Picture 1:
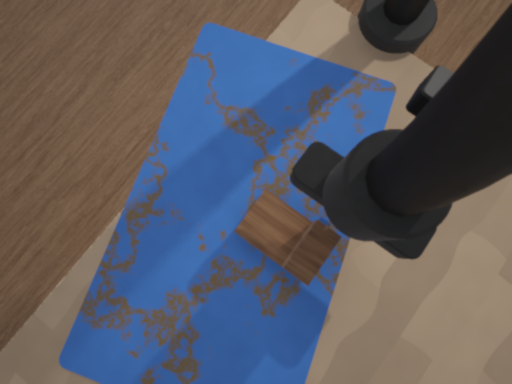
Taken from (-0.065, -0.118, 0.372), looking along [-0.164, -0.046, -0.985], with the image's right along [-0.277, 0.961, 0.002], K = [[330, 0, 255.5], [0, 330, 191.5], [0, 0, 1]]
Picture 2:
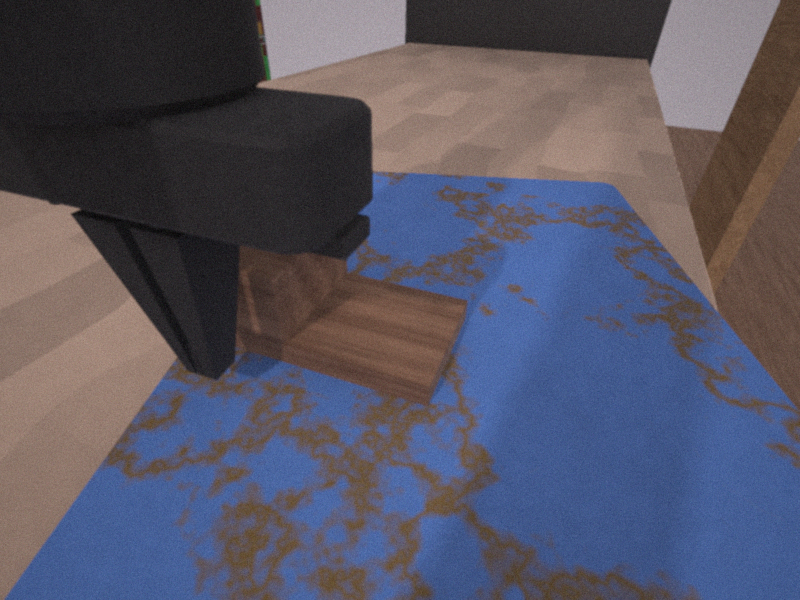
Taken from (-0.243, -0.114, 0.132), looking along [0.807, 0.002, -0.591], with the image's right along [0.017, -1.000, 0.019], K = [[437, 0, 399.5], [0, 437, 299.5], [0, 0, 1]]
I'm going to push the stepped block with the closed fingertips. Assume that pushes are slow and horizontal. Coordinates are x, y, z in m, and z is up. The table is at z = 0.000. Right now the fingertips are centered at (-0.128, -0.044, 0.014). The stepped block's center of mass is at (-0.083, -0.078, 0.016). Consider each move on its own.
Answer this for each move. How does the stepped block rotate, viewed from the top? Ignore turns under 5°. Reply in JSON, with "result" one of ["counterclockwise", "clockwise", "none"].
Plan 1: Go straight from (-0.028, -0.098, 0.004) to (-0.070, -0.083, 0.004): {"result": "none"}
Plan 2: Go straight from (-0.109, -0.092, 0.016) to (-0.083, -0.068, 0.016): {"result": "clockwise"}
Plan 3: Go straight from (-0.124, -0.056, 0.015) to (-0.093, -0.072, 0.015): {"result": "none"}
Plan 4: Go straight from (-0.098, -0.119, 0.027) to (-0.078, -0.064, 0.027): {"result": "none"}
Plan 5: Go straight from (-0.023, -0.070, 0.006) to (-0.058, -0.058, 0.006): {"result": "counterclockwise"}
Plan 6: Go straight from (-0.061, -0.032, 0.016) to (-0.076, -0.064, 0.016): {"result": "none"}
